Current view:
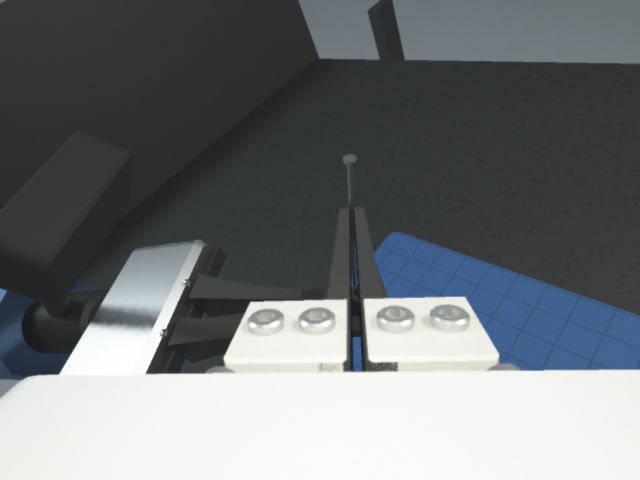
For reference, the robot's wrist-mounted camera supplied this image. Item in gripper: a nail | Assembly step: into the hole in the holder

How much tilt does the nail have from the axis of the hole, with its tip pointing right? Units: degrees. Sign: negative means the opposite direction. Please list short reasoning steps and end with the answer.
Tip at (354, 286)
50 mm back along its center line: (351, 208)
If it were straight, that would be at (351, 208)
The difference has a component of 0.0 px left
At about 2.74 px/mm, that's 0.0 / 2.74 = 0.0 mm
Its back end leans asin(0.0 / 50) = 0° that way
=> 0
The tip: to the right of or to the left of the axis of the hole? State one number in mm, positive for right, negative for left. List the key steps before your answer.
Tip at (354, 286), hole at (358, 292)
Gap along the axis ≈ 6.3 mm
Pushed straight in, it lands at (355, 294)
Its miss has a component of 3.1 px left
Scale that way ≈ 2.11 px/mm
Offset = 3.1 / 2.11 = 1.5 mm
=> -1.5
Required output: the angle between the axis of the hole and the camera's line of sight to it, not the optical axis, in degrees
34
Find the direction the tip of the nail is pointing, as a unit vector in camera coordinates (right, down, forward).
[0.09, 0.66, 0.74]
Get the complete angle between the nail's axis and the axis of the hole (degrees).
0
